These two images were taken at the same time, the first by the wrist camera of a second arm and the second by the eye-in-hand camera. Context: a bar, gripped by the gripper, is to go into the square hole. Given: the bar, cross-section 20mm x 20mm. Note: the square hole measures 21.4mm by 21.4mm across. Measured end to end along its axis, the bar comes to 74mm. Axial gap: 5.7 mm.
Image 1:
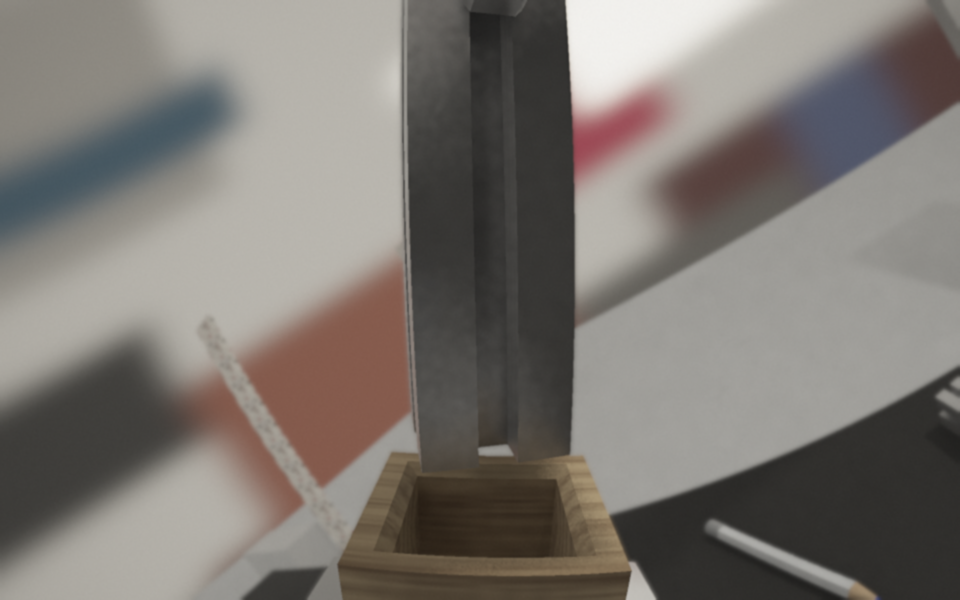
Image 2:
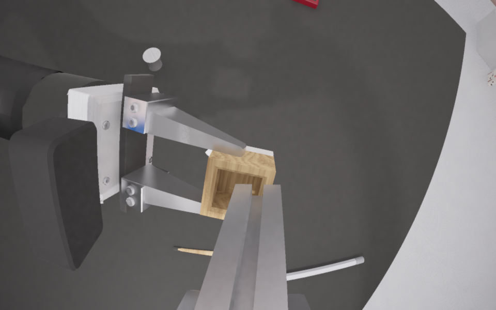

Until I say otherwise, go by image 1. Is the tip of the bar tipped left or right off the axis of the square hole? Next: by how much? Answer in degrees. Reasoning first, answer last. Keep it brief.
Tip at (482, 434)
50 mm back along its center line: (475, 85)
If it were straight, that would be at (488, 90)
The difference has a component of 12.5 px left
At about 7.15 px/mm, that's 12.5 / 7.15 = 1.7 mm
Its back end leans asin(1.7 / 50) = 2° that way, so its tip points right
=> 2° right
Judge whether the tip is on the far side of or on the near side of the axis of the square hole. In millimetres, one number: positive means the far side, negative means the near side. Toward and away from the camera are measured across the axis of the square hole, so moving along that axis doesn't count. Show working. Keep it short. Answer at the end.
Image 1: tip at (482, 434), square hole at (486, 503)
Image 2: tip at (257, 204), square hole at (235, 194)
Let g be the gap along the axis, d the offset away from image 1's camera, and s the offset to the right in image 1
s ≈ -0.6 mm
In image 1 it looks 10.3 mm out along the axis: 0.87 g + 0.5 d = 10.3
In image 2 it looks 10.7 mm across the axis (right is positive): 1.0 d - 0.02 s = 10.7
Solving: g = 5.7 mm, d = 10.7 mm
=> 10.7
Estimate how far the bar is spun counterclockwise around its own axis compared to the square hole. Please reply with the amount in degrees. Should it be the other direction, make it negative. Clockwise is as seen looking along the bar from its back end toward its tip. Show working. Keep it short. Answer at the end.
Across its tip, its midline runs from (415, 440) to (546, 426)
Matched to the square hole, that would run from (416, 434) to (550, 432)
So it's rolled about 13° counterclockwise
=> 13
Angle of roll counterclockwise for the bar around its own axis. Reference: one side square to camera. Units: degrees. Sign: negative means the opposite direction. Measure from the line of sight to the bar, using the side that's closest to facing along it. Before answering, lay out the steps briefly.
Across its tip, its midline runs from (415, 440) to (546, 426)
Square to the camera, that would run from (416, 434) to (549, 431)
So it's rolled about 11° counterclockwise
=> 11
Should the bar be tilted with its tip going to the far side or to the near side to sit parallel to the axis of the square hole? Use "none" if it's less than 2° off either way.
near side
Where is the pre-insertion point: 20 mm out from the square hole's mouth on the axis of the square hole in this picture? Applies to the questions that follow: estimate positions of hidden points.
(489, 357)
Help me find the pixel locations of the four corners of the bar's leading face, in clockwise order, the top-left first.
(411, 414), (528, 404), (570, 454), (422, 473)
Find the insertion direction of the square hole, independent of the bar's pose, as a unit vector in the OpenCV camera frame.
[-0.02, 0.99, 0.10]
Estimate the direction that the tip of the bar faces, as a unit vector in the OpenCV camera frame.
[0.02, 0.99, 0.15]
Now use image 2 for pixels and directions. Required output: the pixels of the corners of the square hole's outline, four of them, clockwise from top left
(217, 170), (262, 179), (252, 217), (210, 208)
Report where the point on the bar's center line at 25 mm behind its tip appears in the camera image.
(254, 235)
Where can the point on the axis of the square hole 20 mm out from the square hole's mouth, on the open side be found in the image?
(231, 218)
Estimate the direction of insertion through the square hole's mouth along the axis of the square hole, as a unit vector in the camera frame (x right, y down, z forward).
[0.04, -0.33, 0.94]
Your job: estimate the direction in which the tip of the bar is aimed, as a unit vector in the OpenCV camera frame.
[0.09, -0.29, 0.95]
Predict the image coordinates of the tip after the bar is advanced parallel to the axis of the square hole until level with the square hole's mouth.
(258, 198)
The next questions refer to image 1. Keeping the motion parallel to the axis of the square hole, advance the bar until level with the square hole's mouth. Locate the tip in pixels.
(482, 468)
